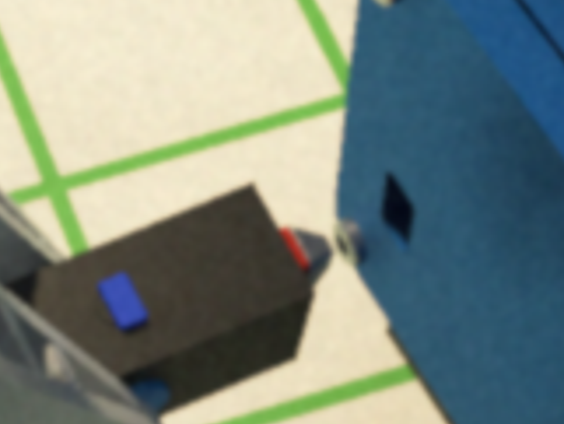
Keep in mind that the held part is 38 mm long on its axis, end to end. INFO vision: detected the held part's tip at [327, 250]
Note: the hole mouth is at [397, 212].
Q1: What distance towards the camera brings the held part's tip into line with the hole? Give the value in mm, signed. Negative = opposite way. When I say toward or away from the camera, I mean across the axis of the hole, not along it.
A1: -4.1
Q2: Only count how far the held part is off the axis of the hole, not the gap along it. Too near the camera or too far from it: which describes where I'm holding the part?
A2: Too near the camera.
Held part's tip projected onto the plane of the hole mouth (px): [412, 214]
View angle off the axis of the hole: 69°
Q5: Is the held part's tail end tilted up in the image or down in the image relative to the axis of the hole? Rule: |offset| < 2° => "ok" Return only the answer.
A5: ok
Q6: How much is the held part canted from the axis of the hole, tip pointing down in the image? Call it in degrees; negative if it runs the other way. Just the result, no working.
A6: 0
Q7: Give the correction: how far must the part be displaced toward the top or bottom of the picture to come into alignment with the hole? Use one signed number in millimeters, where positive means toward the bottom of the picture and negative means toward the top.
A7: -0.9 mm
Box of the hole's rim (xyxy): [379, 166, 415, 258]
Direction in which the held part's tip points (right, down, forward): [0.91, -0.39, 0.14]
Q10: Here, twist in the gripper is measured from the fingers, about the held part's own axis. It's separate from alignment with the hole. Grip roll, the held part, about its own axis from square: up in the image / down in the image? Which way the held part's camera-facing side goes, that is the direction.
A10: Down
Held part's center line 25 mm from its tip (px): [120, 337]
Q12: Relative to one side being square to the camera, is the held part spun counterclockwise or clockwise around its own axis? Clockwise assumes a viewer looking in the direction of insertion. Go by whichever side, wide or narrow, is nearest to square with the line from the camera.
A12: Counterclockwise
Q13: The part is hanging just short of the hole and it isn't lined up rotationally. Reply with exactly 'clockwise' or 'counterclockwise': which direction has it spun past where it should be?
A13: clockwise
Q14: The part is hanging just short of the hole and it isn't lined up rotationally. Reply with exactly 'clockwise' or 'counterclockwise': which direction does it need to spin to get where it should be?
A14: counterclockwise
